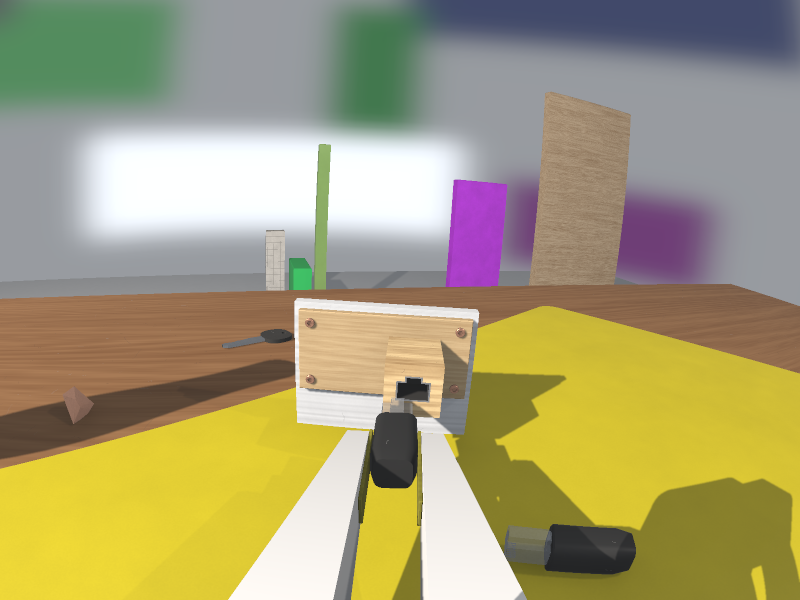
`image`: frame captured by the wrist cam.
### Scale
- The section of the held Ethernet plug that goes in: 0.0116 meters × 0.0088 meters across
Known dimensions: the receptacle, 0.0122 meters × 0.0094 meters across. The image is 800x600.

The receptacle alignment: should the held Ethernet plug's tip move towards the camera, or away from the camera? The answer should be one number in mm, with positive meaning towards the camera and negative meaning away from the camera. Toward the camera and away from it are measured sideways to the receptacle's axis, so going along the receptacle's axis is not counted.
7.0
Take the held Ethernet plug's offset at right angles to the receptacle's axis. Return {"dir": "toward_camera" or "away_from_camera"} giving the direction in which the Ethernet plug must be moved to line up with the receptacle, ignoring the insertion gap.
{"dir": "toward_camera"}
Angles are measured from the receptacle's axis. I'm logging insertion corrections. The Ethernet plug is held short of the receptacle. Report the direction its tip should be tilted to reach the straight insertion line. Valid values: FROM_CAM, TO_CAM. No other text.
TO_CAM
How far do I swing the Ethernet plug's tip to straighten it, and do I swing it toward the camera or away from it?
2.6°, toward the camera
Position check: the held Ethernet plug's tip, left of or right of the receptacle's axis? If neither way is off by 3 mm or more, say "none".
left
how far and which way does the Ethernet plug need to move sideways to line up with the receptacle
5.8 mm right
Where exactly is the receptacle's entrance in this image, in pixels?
(412, 391)
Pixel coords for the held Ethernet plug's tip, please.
(397, 410)
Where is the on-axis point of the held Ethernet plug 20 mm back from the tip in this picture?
(395, 434)
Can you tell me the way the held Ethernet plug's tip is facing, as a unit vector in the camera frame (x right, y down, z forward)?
[0.03, -0.21, 0.98]
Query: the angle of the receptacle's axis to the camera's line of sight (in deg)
26.4
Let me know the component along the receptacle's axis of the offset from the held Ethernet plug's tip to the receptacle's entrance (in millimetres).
2.6
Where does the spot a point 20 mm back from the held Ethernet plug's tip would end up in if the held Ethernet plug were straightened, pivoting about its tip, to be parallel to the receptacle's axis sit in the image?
(395, 436)
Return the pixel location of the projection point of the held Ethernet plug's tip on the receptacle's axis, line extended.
(412, 394)
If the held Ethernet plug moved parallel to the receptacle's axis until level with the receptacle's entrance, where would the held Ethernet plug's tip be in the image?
(397, 406)
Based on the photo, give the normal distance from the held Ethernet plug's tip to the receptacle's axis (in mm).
9.1
